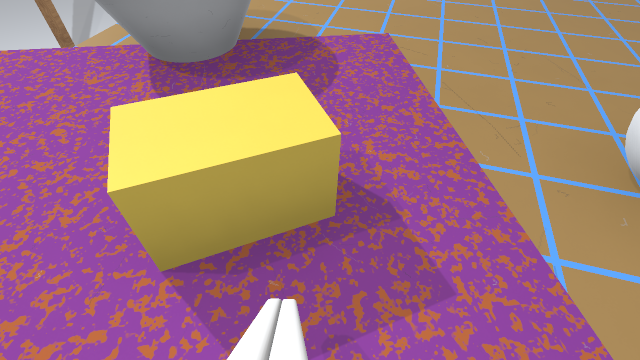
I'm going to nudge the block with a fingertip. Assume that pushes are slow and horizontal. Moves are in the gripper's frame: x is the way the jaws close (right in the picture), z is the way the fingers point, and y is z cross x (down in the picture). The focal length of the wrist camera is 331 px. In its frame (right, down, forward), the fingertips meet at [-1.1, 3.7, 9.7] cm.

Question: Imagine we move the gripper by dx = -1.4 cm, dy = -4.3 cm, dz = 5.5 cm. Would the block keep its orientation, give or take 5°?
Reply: No

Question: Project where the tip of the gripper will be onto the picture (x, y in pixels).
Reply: [263, 150]

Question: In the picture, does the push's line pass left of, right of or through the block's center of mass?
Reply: Right of it

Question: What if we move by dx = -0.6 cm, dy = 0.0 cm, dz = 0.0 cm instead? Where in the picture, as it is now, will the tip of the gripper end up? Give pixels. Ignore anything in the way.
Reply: [263, 305]
